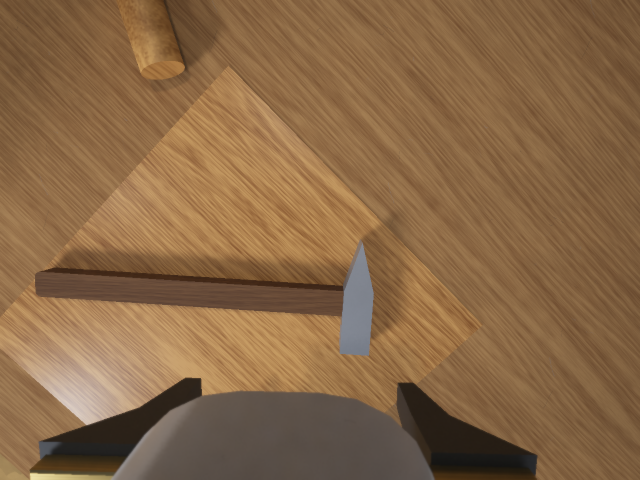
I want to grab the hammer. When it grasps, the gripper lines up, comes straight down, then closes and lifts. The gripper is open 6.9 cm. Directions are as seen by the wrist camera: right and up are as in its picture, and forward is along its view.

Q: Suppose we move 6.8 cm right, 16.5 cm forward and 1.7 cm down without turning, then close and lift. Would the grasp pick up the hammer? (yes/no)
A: no

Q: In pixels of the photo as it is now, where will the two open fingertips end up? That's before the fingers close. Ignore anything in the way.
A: (352, 327) and (438, 329)

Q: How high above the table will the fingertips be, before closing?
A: 0.6 cm
